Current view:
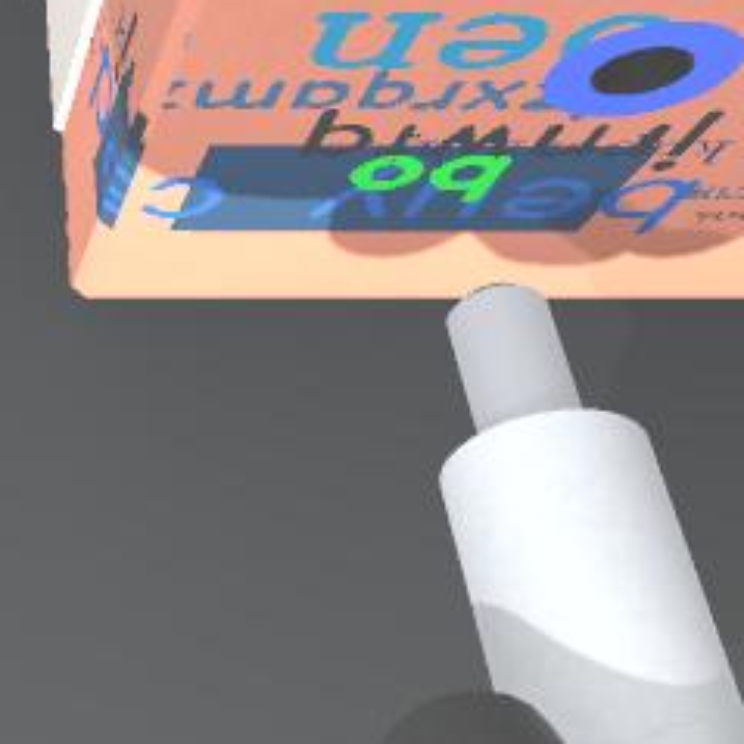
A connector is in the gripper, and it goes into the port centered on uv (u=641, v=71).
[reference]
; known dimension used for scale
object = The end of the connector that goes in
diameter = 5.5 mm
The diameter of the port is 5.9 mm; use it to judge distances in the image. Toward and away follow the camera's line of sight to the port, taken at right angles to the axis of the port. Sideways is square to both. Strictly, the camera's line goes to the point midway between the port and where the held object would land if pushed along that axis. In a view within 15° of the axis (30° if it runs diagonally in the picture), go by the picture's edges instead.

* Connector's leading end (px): [493, 302]
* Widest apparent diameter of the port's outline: 108 px
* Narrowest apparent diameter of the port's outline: 44 px
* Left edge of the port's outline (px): [589, 82]
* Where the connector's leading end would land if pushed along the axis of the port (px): [455, 70]
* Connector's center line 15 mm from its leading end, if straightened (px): [534, 556]
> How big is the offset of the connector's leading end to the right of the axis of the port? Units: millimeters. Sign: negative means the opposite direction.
-10.1
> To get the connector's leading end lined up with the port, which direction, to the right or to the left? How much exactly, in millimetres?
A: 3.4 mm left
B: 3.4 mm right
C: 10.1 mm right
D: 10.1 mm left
C
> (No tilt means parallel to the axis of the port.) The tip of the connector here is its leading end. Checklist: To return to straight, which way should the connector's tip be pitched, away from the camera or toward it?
The tip should be pitched 13° toward the camera.
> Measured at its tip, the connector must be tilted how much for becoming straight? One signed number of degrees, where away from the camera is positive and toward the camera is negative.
-13°
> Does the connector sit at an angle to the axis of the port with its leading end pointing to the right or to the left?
Left
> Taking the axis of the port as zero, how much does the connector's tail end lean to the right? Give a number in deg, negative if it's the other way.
7
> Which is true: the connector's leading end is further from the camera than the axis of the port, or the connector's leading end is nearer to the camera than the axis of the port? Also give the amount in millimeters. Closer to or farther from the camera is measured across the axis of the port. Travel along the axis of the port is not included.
Nearer, 5.2 mm
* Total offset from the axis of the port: 11.4 mm
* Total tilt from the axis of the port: 15°
